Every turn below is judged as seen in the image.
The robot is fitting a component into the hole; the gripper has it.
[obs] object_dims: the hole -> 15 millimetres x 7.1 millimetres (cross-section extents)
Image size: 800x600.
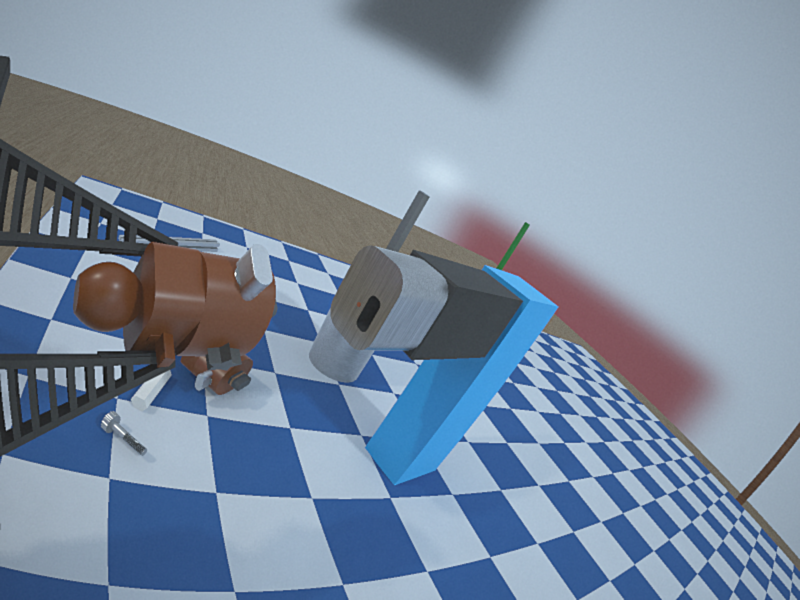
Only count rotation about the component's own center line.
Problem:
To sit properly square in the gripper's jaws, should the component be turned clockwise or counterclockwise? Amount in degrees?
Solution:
26° clockwise

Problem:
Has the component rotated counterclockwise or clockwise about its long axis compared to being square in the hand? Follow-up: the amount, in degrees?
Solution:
26° counterclockwise
